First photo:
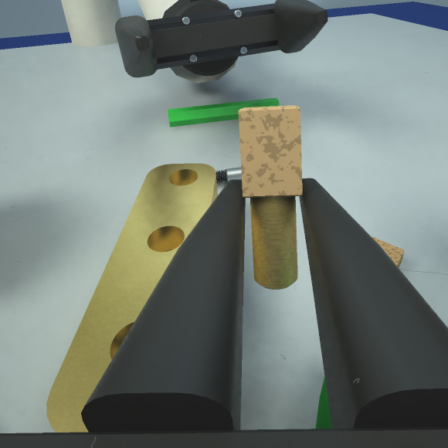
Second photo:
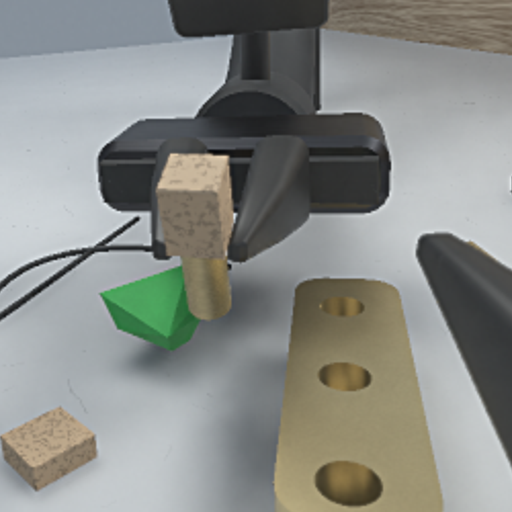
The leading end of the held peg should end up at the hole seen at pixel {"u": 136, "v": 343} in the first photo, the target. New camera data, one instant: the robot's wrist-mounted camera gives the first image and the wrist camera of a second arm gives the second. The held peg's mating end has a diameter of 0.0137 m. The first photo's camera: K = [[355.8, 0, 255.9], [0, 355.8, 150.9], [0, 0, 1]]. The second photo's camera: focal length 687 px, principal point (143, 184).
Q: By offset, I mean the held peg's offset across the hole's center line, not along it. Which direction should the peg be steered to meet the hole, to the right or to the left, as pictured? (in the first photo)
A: It should be steered to the left.
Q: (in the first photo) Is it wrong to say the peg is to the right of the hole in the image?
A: No
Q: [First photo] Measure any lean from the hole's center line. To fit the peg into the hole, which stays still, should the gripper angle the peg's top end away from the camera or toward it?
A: Angle the top end 21 degrees toward the camera.
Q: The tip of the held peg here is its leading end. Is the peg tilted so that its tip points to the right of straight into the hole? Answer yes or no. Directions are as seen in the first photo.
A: no
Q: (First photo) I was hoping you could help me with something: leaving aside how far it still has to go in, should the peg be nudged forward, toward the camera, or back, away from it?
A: forward
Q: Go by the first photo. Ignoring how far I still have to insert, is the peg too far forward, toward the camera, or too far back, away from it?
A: It's too far back.
